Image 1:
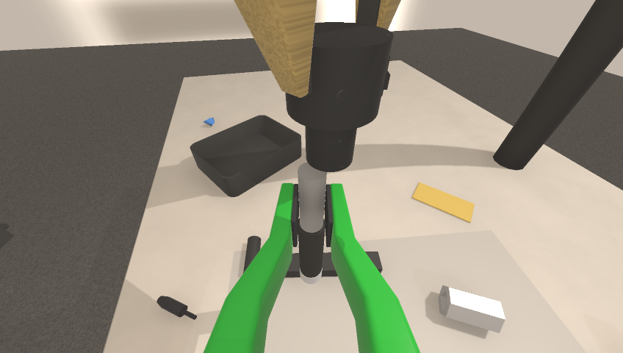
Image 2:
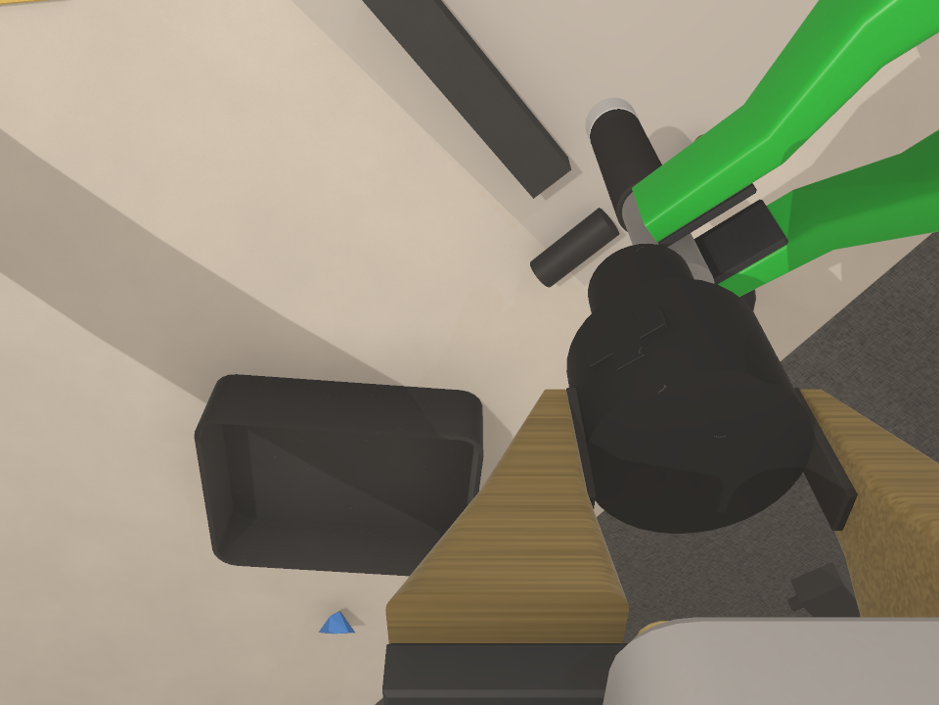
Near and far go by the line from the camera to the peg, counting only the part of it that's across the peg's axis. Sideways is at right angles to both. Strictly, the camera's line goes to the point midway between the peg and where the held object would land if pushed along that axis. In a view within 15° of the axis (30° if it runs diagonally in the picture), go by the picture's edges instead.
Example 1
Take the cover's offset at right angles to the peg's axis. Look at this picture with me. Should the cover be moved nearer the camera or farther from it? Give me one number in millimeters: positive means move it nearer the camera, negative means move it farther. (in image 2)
-6.0 mm
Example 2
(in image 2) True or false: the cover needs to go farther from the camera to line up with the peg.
True
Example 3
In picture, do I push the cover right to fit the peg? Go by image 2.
Yes
